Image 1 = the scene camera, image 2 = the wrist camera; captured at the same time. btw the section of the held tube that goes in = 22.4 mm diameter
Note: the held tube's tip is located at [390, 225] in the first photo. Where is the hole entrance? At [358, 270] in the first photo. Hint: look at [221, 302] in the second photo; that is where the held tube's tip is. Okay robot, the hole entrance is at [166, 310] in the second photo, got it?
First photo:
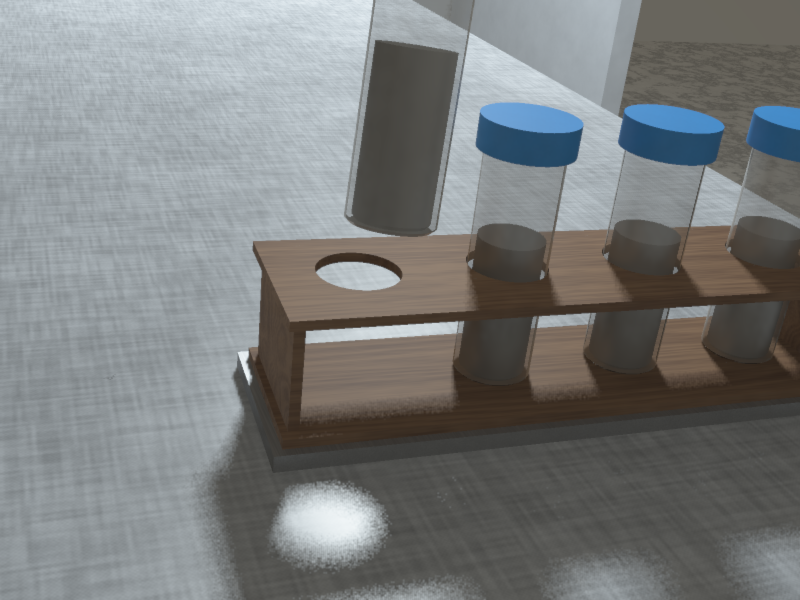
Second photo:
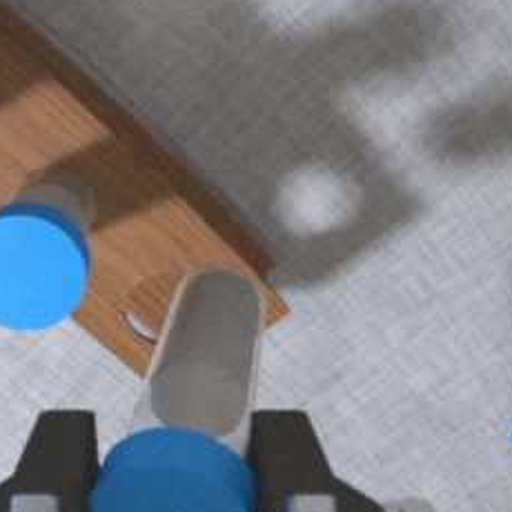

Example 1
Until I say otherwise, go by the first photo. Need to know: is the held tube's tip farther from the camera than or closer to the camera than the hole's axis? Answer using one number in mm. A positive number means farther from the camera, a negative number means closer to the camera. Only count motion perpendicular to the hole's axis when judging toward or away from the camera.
-18
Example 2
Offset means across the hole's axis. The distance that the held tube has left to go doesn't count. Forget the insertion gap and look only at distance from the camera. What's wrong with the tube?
Too close to the camera.
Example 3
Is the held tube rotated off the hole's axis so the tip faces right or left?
Left
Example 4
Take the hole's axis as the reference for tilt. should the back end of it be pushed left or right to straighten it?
left
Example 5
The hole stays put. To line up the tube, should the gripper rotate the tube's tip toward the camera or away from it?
Rotate the tip 9.3° away from the camera.
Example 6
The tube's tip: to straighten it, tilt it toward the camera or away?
Away, by 9.3°.
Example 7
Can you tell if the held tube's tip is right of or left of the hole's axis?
Right
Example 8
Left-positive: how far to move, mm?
7 mm
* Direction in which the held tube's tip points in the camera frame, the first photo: [-0.15, 0.95, 0.29]
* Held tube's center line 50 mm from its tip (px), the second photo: [191, 429]
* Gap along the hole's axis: 21 mm
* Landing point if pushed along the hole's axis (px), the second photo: [216, 267]
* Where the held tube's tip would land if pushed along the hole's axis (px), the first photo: [381, 303]
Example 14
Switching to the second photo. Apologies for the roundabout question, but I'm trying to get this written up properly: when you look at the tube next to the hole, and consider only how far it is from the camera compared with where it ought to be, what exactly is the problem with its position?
It's too close to the camera
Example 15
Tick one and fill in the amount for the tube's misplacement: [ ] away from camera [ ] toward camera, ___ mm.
Toward camera, 13 mm
